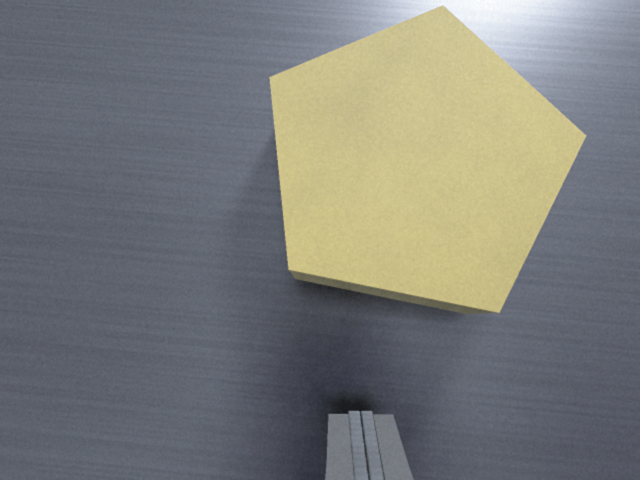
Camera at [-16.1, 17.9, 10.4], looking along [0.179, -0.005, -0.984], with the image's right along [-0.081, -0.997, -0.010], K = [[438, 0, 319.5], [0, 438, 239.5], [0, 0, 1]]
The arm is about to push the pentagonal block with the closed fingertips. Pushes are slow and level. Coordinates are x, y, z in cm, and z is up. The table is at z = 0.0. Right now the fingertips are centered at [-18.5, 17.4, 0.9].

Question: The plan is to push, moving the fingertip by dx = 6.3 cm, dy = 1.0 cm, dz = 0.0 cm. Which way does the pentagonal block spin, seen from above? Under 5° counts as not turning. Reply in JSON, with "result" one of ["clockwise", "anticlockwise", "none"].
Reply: {"result": "clockwise"}

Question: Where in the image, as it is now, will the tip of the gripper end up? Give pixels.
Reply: [288, 151]

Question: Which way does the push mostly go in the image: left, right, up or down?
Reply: up

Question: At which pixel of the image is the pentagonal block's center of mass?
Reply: [407, 170]
